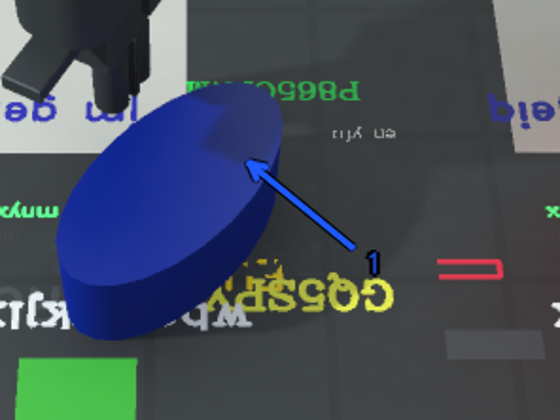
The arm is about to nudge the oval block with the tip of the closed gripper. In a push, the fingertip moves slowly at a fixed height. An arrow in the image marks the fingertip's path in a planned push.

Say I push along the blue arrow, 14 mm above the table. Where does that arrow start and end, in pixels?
From [352, 247] to [249, 163]

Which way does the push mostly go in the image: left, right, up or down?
left

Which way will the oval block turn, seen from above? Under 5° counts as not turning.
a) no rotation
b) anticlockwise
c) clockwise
b
